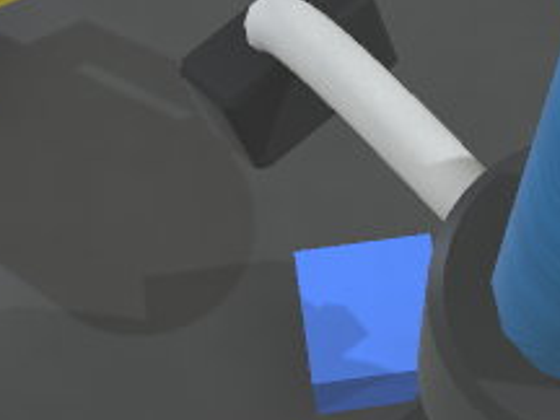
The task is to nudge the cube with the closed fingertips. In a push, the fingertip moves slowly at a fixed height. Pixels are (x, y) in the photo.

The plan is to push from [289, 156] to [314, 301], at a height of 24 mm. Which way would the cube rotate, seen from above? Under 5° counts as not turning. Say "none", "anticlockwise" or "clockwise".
anticlockwise
